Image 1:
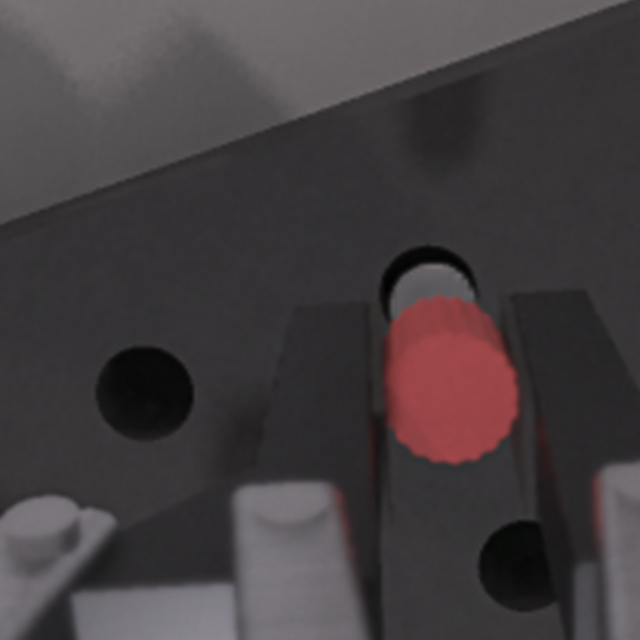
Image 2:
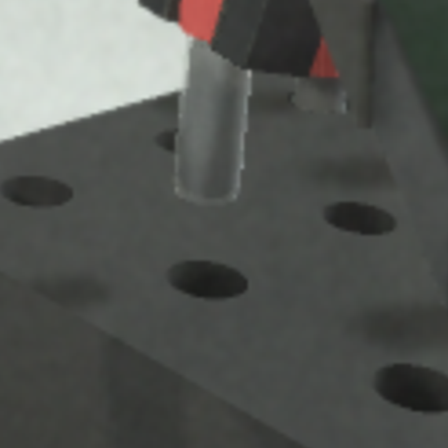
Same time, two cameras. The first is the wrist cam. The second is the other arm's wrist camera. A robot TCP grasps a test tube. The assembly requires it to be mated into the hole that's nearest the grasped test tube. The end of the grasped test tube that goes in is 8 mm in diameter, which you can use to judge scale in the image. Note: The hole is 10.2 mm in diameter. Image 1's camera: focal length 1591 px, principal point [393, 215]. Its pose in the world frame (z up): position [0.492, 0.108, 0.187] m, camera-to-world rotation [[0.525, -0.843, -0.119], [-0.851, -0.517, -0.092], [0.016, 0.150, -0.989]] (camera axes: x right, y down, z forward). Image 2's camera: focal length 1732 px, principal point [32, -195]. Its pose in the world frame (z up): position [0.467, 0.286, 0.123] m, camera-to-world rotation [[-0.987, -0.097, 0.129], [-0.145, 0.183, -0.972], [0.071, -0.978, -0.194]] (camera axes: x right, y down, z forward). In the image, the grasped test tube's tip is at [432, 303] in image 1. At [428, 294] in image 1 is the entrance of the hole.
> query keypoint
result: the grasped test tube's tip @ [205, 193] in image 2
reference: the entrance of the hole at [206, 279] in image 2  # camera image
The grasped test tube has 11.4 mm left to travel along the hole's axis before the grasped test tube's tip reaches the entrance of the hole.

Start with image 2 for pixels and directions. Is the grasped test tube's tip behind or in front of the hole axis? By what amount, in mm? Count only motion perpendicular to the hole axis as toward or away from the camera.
in front, 1 mm

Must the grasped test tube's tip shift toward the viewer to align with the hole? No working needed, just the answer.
no

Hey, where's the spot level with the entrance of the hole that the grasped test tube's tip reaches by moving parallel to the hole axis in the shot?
[197, 280]

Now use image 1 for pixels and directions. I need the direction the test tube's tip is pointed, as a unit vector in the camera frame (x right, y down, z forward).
[-0.02, -0.15, 0.99]

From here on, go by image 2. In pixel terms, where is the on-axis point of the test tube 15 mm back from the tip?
[216, 75]

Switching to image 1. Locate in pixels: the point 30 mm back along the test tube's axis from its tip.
[448, 383]

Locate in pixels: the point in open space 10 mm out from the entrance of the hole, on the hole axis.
[432, 314]

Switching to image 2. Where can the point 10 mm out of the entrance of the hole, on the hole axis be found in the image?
[214, 203]

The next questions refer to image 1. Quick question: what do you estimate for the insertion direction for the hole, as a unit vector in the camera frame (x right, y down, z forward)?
[-0.02, -0.15, 0.99]

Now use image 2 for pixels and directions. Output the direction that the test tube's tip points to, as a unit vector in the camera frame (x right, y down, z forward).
[-0.07, 0.98, 0.19]

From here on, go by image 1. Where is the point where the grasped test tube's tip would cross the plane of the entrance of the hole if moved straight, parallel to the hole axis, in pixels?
[428, 280]
